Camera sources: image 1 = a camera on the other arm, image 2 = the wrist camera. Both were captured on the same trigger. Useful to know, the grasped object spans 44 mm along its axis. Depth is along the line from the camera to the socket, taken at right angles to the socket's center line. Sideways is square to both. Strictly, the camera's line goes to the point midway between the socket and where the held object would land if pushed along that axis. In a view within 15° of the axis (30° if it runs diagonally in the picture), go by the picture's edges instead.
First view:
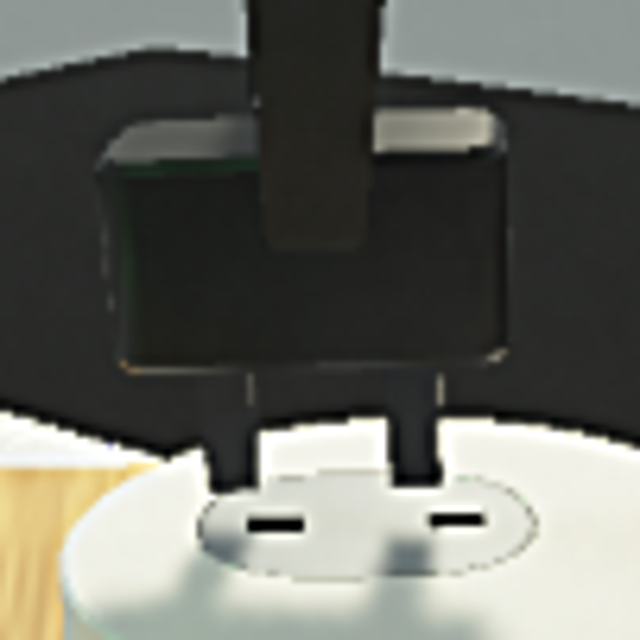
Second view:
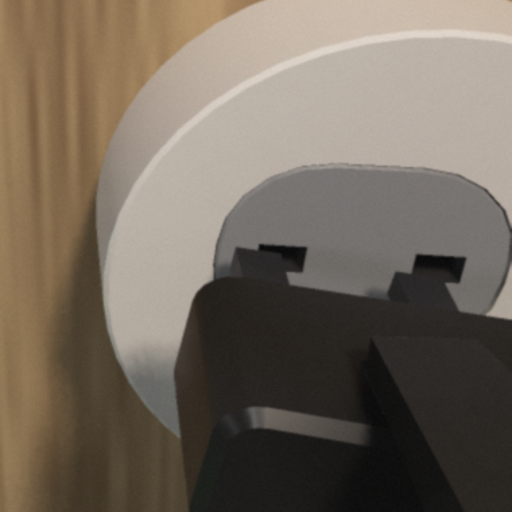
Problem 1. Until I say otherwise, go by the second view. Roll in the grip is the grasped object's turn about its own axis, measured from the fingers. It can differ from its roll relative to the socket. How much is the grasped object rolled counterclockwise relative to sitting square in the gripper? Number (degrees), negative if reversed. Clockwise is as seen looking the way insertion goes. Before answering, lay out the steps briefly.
Across its tip, its midline runs from (232, 255) to (436, 287)
Square in the fingers, that would run from (230, 266) to (440, 276)
So it's rolled about 8° clockwise
Answer: -8
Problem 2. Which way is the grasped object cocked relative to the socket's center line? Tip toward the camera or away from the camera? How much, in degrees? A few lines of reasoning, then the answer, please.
Tip at (333, 271)
30 mm back along its center line: (389, 425)
If it were straight, that would be at (401, 418)
The difference has a component of 3.7 px away from the camera
At about 6.78 px/mm, that's 3.7 / 6.78 = 0.5 mm
Its rear end leans asin(0.5 / 30) = 1° that way, so its tip points toward the camera
Answer: toward, 1°
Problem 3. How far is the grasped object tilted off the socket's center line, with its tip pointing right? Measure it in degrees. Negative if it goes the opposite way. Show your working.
Tip at (333, 271)
30 mm back along its center line: (389, 425)
If it were straight, that would be at (401, 418)
The difference has a component of 14.6 px left
At about 9.1 px/mm, that's 14.6 / 9.1 = 1.6 mm
Its rear end leans asin(1.6 / 30) = 3° that way, so its tip points right
Answer: 3
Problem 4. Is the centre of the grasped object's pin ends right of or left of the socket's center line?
left
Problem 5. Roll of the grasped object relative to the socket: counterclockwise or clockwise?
clockwise
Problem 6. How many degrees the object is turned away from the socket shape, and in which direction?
5° clockwise
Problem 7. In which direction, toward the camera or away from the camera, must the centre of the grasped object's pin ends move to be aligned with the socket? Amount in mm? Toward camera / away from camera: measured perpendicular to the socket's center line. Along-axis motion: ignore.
away, 3.5 mm
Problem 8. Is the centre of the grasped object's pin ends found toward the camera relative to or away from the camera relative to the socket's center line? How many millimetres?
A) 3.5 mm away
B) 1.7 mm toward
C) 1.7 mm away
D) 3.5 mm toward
D
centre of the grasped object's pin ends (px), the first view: (325, 485)
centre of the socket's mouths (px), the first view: (366, 521)
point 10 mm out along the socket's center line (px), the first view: (365, 444)
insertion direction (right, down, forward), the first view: [0.02, 0.94, 0.35]
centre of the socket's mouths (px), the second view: (358, 263)
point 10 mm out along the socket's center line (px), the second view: (379, 304)
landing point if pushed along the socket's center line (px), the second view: (325, 254)
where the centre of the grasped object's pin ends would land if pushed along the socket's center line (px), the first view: (325, 519)
